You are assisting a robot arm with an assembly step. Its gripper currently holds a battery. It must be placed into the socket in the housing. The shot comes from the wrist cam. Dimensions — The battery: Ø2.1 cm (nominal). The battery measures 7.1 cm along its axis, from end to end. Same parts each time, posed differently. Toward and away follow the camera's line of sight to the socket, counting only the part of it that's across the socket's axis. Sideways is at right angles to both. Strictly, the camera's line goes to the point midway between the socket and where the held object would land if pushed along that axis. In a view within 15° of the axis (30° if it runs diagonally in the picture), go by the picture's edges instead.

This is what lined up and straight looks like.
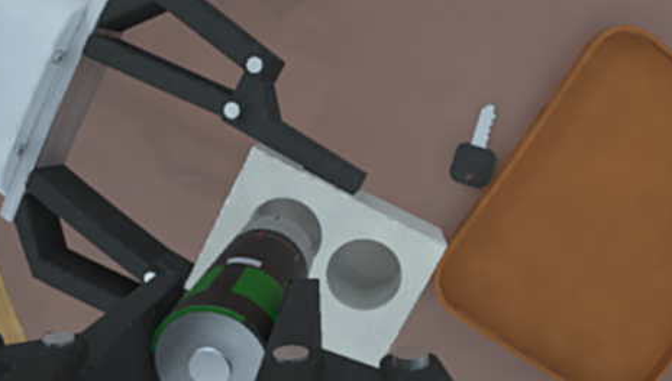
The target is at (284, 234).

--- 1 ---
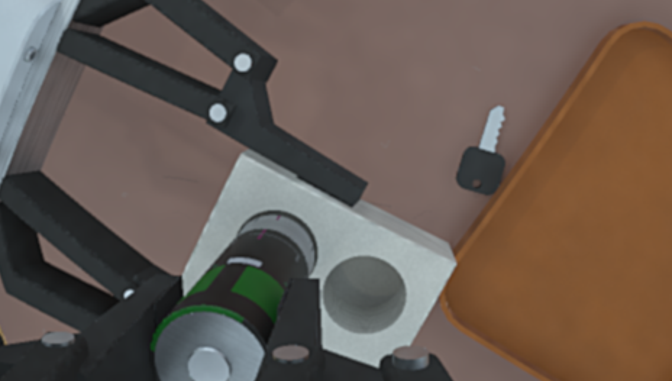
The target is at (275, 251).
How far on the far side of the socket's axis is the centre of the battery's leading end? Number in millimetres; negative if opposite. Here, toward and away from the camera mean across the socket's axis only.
0
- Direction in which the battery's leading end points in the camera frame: [-0.01, -0.01, 1.00]
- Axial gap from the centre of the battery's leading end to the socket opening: 1 mm

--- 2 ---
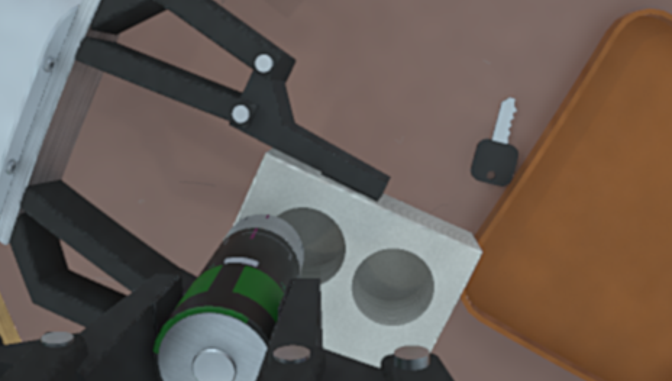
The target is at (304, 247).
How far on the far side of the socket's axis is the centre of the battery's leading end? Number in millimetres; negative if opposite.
+5
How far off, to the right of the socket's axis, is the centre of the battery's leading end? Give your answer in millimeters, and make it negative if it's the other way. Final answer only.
-9
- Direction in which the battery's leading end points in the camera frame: [-0.06, -0.02, 1.00]
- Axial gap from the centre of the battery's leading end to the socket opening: 4 mm

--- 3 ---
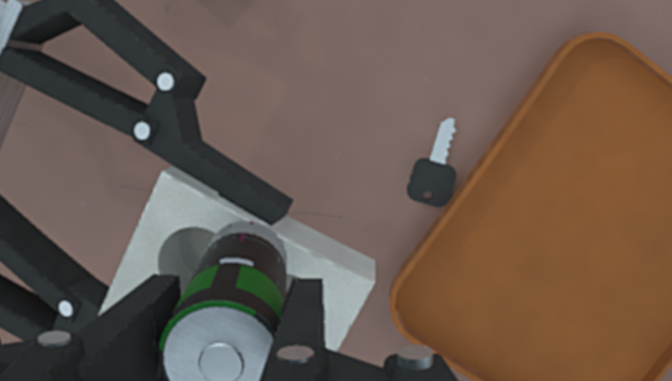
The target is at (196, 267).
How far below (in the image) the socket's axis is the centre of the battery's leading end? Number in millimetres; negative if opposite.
-3
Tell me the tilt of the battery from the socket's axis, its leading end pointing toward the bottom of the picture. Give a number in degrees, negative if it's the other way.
+2
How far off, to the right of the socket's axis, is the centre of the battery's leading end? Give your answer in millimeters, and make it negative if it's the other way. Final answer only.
+14
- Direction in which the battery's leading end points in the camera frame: [-0.14, 0.02, 0.99]
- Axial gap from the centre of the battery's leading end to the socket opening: 1 mm

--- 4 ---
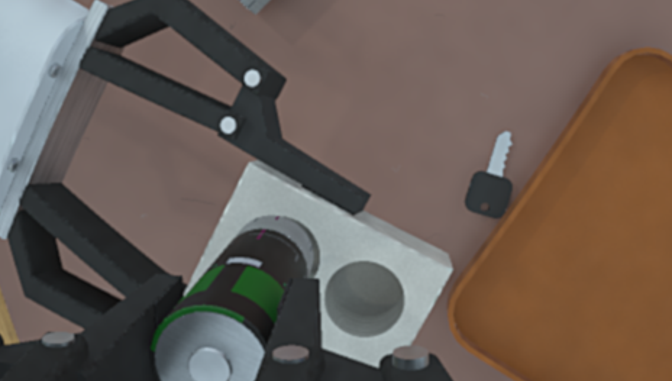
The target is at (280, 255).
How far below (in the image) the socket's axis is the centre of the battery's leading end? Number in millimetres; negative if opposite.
-3
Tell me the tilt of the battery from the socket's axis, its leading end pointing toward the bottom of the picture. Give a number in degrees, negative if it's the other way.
-4
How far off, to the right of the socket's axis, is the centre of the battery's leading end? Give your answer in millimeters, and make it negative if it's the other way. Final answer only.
0
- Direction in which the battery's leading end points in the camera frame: [-0.02, -0.01, 1.00]
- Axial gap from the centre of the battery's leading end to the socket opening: 11 mm

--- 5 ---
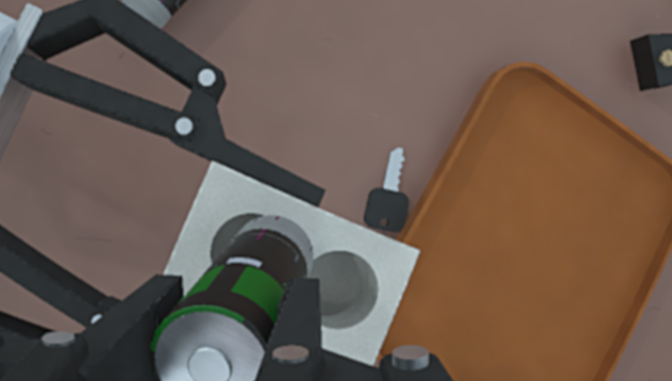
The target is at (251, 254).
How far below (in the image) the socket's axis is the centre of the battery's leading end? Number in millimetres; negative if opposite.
-1
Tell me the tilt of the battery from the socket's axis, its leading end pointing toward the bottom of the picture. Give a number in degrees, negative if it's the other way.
-10
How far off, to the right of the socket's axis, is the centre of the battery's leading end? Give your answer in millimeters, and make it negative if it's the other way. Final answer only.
+5
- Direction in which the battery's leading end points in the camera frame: [-0.02, -0.01, 1.00]
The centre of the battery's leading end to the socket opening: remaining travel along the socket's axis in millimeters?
Can't tell exactly when looking along the axis: probably 0 to 13 mm. A side view would settle it.

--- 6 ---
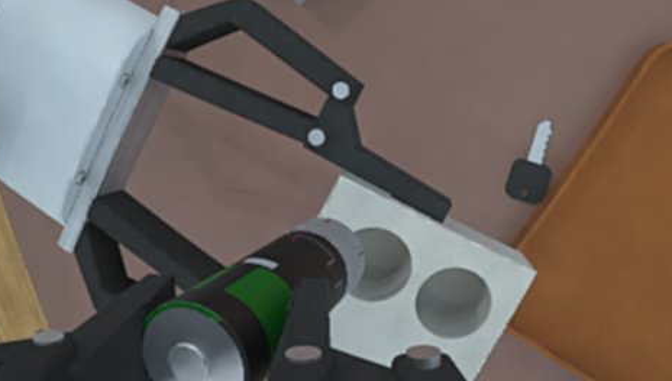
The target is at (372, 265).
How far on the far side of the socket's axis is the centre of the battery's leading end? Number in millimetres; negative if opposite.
-5
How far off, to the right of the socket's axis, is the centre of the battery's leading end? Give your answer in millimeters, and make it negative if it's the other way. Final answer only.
-13
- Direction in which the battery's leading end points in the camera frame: [0.23, -0.01, 0.97]
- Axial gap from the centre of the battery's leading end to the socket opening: 17 mm

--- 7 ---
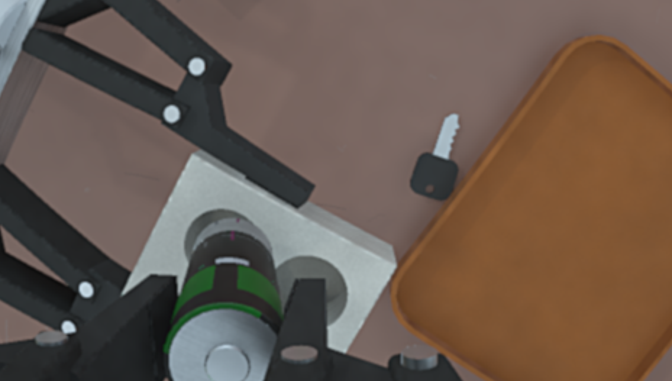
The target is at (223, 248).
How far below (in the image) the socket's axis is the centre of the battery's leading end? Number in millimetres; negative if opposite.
0
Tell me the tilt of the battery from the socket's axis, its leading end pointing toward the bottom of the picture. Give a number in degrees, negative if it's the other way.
+1
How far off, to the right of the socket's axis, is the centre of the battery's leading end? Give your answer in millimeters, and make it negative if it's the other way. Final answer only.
+4
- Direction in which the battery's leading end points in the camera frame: [-0.20, 0.01, 0.98]
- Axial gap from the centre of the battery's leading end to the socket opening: 8 mm
